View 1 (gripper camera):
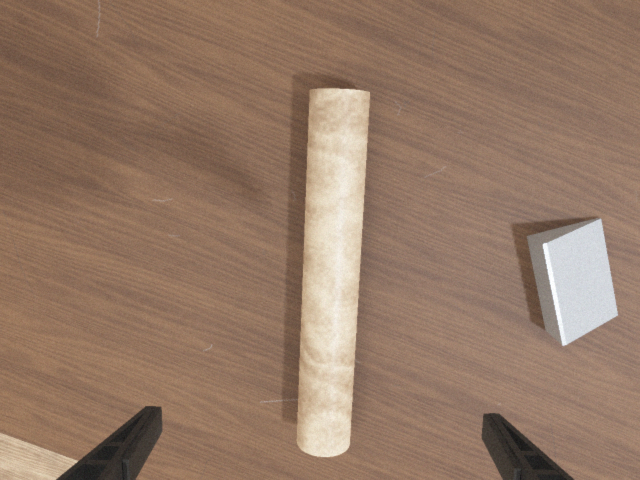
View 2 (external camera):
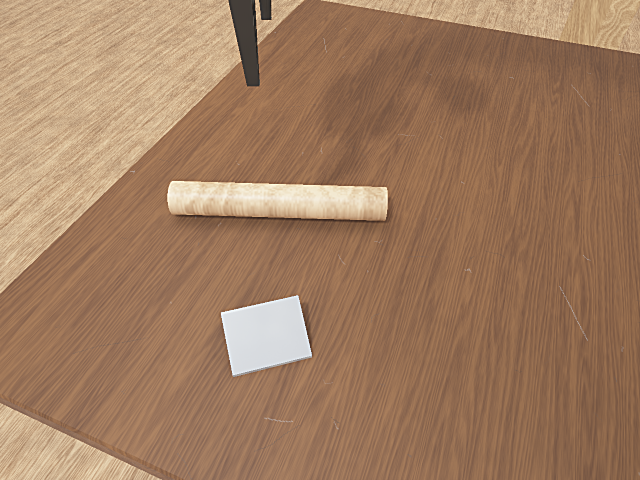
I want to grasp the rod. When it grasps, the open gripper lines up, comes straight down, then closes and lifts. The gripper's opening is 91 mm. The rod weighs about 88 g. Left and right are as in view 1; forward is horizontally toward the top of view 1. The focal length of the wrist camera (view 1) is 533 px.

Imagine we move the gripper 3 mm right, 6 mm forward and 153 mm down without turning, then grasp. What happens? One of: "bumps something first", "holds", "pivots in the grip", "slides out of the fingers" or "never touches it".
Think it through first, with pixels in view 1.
Open fingertips: (248, 269) and (409, 272)
Their height above the table: 6 mm
Way in: clear.
The fingers overlap it by 25 mm from their tips.
Width at the pads: 30 mm
Once gripped, the pads press on it head-on.
Weight: about 88 g
Center of mass: (331, 277), 1 mm horizontally from the middle of where it's gripped
The pads can hold that.
Answer: holds

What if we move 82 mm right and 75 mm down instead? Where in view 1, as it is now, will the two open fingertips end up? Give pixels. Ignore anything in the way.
(409, 328) and (626, 332)
